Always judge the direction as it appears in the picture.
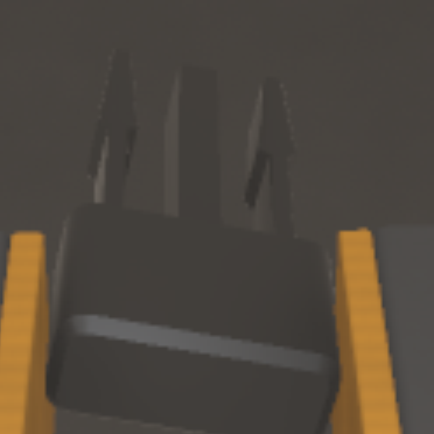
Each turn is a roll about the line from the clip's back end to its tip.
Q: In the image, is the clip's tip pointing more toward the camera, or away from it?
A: away

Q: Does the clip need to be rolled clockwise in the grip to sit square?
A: no
